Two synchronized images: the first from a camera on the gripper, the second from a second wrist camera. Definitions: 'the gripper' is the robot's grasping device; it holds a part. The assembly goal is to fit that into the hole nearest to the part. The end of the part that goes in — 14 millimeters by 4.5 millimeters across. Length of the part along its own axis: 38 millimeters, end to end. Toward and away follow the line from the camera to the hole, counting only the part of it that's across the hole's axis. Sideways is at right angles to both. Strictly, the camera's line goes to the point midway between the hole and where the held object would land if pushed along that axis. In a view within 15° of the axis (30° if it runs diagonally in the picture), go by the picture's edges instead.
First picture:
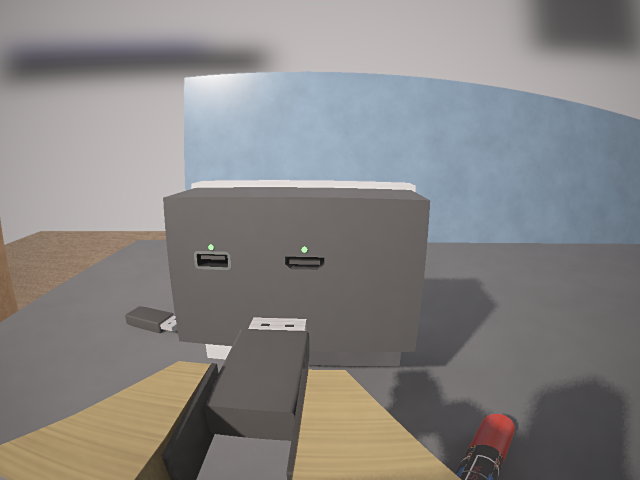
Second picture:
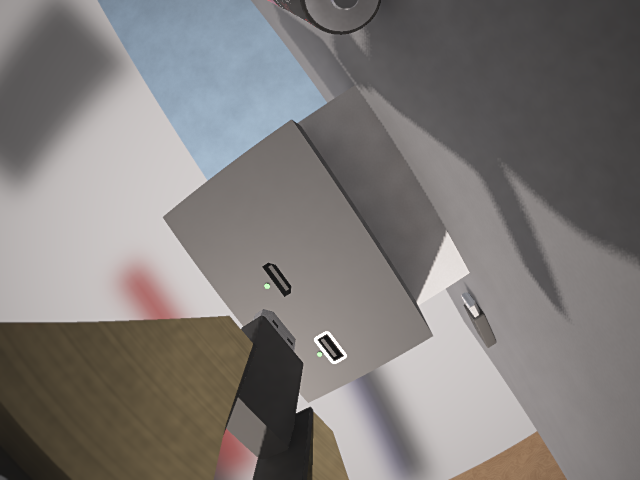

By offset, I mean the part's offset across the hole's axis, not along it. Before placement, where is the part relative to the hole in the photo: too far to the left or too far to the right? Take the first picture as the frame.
It's too far to the left.

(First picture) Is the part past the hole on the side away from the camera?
Yes
